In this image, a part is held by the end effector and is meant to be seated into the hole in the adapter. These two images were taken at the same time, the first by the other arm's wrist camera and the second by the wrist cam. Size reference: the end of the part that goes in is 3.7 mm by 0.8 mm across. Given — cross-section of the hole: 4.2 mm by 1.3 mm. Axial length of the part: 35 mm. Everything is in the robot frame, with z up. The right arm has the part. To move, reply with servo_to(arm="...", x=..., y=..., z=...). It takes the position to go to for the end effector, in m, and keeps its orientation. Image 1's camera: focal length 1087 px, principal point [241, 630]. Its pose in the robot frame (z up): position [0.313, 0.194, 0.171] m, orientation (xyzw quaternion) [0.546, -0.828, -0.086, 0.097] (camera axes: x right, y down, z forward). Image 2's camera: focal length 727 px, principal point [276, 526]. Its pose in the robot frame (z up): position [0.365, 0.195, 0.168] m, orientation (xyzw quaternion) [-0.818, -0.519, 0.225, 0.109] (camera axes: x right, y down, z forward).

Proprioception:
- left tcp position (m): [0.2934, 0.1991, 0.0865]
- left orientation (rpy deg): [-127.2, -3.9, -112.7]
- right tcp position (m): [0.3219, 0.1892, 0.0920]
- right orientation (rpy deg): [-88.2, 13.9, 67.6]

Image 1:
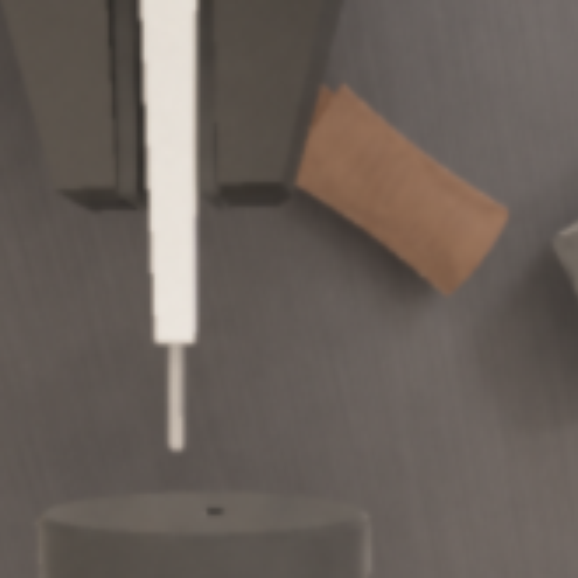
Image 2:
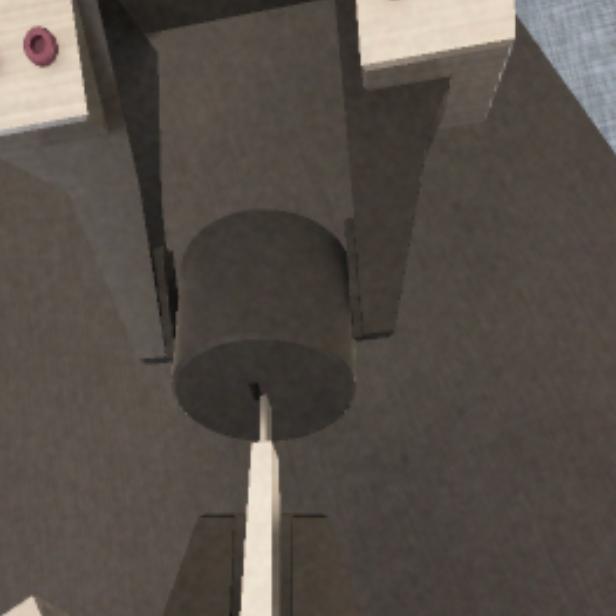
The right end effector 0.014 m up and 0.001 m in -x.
servo_to(arm="right", x=0.3209, y=0.1892, z=0.1060)
